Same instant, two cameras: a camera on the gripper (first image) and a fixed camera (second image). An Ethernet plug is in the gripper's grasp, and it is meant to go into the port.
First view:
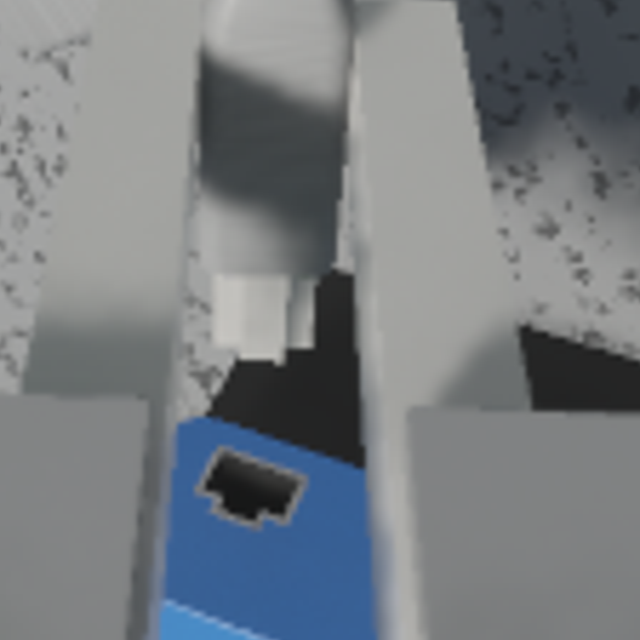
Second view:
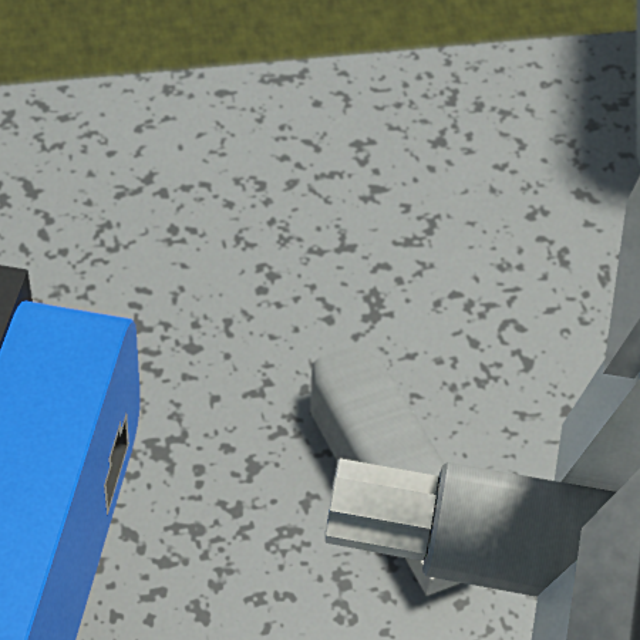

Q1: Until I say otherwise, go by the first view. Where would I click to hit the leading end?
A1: (262, 328)
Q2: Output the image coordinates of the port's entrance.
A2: (252, 484)
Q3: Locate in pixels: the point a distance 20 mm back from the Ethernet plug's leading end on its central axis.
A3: (268, 202)
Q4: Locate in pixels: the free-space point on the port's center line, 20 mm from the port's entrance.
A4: (256, 383)
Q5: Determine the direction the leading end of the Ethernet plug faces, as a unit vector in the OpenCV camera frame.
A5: [-0.03, 0.83, 0.56]
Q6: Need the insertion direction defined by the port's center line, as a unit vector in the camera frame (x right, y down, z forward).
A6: [-0.03, 0.83, 0.56]
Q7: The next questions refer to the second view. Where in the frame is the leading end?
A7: (331, 500)
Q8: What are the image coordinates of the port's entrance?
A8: (116, 463)
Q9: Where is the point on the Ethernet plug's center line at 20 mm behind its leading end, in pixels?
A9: (466, 525)
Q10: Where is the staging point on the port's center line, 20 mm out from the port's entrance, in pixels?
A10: (245, 487)
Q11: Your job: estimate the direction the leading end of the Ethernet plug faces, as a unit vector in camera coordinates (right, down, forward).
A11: [-0.98, -0.17, 0.11]
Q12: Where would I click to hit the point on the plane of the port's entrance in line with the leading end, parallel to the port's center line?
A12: (113, 461)
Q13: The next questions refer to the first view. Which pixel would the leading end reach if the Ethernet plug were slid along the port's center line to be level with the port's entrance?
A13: (254, 503)
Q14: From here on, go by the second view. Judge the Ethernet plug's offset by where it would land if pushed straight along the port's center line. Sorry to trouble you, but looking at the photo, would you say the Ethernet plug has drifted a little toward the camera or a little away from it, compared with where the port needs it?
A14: toward
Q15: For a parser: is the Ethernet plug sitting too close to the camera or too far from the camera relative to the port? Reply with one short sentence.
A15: It is too close to the camera.
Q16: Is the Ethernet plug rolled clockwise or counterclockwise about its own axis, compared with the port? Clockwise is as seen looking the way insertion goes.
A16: counterclockwise
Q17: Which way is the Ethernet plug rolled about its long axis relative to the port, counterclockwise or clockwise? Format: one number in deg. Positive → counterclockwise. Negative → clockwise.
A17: 21.3
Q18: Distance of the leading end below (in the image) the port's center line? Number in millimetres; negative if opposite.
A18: -0.3
